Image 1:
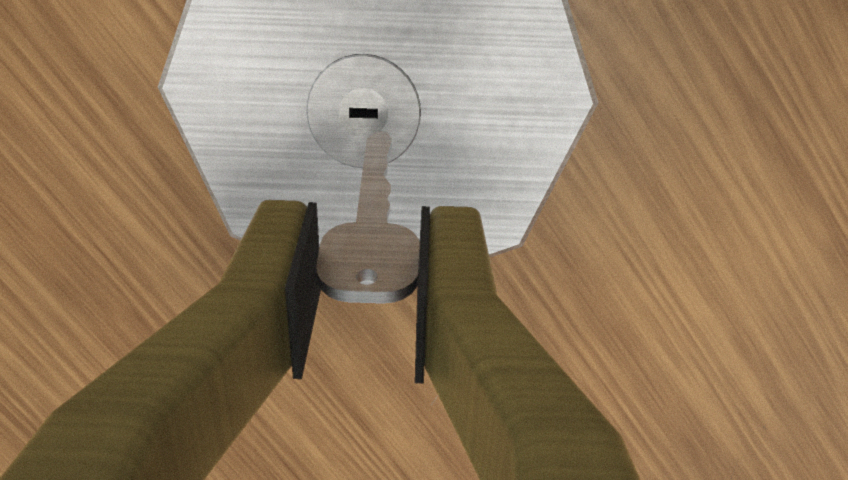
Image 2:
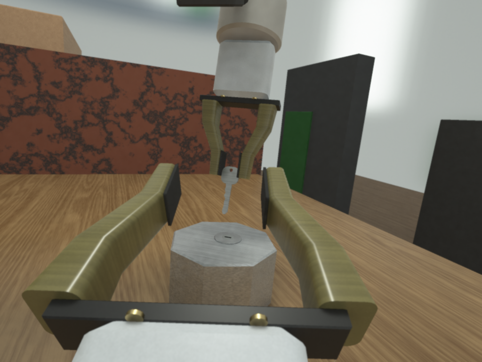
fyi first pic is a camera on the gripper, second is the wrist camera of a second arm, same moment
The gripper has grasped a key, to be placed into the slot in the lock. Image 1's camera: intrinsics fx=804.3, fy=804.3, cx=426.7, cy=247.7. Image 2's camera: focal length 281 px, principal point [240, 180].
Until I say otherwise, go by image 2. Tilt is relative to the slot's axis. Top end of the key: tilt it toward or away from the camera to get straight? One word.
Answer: toward
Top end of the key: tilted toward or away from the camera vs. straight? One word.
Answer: away
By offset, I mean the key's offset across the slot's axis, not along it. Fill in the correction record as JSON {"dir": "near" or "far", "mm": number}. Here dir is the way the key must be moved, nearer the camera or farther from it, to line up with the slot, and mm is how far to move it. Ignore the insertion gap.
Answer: {"dir": "near", "mm": 1.5}
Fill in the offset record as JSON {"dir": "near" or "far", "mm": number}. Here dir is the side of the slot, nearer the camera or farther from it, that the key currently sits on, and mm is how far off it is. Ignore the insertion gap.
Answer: {"dir": "far", "mm": 1.5}
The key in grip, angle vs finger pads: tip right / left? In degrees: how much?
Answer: 0°
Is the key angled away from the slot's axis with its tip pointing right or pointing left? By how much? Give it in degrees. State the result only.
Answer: Left, 5°
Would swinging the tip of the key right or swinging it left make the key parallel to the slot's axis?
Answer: Right
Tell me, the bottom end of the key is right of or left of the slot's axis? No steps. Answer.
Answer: Left
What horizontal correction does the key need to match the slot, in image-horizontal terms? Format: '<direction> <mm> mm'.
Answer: right 6.2 mm
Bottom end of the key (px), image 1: [382, 134]
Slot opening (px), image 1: [363, 113]
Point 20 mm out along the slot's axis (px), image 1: [356, 129]
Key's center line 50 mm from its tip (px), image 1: [366, 292]
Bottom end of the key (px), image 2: [223, 214]
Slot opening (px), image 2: [227, 237]
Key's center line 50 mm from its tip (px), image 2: [231, 168]
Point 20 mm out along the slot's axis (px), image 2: [229, 219]
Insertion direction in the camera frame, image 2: [-0.08, 0.97, 0.21]
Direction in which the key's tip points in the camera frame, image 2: [-0.16, 0.97, -0.16]
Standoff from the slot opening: 25.0 mm
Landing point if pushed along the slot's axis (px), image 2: [222, 236]
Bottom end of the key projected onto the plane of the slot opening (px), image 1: [388, 113]
